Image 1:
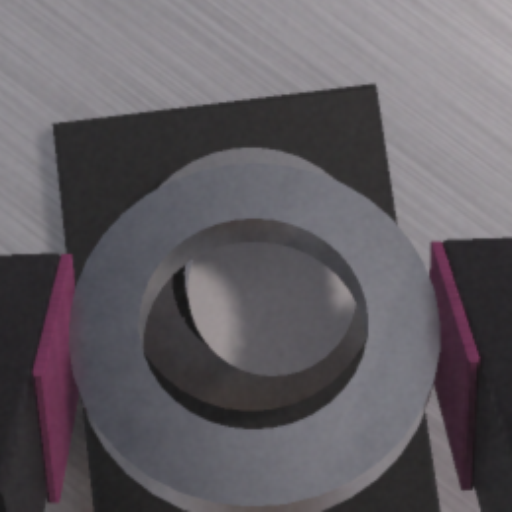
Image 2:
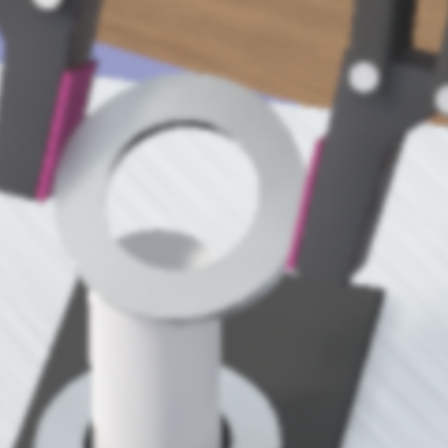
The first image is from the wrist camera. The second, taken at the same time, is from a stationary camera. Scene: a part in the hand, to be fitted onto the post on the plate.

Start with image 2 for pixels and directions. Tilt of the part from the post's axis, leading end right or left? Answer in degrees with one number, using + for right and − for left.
+7

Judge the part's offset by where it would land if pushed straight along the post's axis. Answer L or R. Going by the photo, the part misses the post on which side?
R

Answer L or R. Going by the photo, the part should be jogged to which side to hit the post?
L

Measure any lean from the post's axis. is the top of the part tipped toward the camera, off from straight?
yes

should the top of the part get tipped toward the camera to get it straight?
no

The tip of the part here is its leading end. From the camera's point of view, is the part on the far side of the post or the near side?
The far side

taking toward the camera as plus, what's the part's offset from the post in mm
-4 mm
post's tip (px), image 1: (272, 288)
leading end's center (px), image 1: (254, 338)
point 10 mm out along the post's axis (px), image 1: (279, 292)
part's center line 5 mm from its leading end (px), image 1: (253, 319)
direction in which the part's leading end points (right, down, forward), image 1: [0.03, 0.64, 0.76]
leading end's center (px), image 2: (184, 203)
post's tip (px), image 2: (155, 273)
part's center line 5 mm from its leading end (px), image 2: (180, 195)
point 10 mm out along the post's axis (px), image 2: (154, 230)
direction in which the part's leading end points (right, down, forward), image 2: [0.02, 0.39, 0.92]
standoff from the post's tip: 13 mm
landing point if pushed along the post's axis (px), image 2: (184, 257)
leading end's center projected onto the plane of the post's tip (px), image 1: (247, 330)
